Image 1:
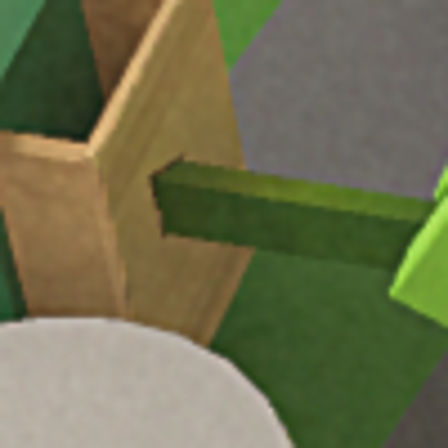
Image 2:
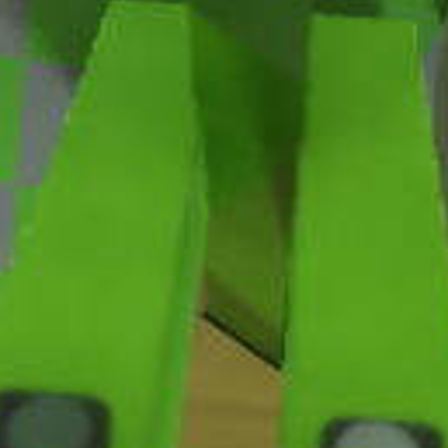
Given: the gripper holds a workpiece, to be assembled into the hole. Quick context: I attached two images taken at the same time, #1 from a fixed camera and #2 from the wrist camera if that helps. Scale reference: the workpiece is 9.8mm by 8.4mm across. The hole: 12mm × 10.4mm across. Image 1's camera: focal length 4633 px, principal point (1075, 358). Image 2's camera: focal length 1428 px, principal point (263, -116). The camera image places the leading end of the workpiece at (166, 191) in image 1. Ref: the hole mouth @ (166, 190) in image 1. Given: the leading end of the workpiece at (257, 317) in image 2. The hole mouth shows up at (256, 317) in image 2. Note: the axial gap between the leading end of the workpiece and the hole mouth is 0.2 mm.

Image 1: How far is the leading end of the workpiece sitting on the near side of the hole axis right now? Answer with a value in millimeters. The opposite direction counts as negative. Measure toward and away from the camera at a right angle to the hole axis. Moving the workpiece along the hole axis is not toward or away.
0.1

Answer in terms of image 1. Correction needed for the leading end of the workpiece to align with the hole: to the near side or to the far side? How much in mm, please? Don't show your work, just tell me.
0.1 mm to the far side

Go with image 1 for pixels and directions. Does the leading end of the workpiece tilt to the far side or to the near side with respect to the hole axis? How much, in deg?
0°
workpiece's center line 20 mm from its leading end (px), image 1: (318, 215)
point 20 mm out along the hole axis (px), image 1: (317, 215)
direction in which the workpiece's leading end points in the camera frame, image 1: [-0.97, -0.16, 0.16]
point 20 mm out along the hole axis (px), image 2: (258, 262)
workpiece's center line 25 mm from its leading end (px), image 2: (260, 246)
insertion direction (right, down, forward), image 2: [-0.01, 0.53, 0.85]
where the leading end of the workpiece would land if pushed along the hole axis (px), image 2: (257, 317)
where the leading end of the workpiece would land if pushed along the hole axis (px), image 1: (165, 191)
